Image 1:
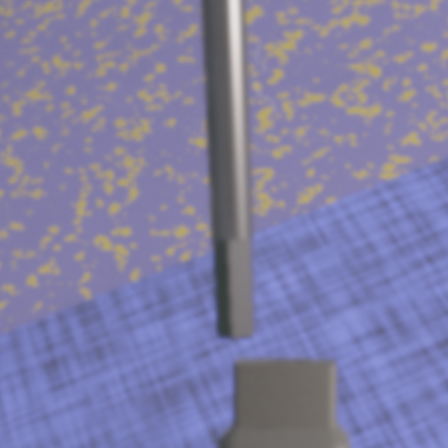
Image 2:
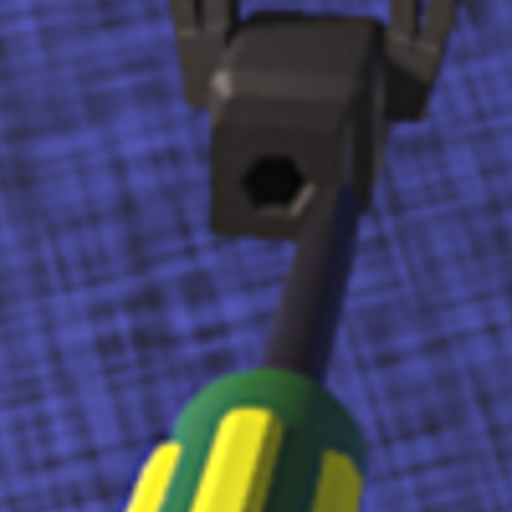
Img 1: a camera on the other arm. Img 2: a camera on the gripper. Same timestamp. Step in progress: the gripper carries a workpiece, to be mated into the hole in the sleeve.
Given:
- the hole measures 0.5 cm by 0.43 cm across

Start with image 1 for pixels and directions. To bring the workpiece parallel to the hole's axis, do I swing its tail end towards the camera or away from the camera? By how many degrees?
5° away

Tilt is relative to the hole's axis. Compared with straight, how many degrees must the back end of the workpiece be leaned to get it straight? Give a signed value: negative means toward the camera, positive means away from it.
+5°

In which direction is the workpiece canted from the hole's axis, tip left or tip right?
Right

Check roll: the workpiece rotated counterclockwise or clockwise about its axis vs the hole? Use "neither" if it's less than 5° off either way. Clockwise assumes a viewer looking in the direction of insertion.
Counterclockwise
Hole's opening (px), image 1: [285, 360]
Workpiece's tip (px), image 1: [236, 337]
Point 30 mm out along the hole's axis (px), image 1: [289, 58]
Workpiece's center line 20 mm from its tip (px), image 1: [228, 135]
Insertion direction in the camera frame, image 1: [-0.01, 1.00, 0.10]
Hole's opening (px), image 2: [275, 184]
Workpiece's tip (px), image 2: [337, 206]
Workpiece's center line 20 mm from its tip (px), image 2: [312, 299]
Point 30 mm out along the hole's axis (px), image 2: [206, 365]
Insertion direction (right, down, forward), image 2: [0.14, -0.45, 0.88]
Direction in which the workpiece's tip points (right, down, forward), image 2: [0.10, -0.37, 0.92]
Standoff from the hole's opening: 2.3 mm
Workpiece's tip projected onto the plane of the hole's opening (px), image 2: [341, 194]
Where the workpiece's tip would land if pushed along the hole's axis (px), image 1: [236, 359]

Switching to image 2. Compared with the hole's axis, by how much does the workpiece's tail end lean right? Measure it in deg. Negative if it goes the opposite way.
1
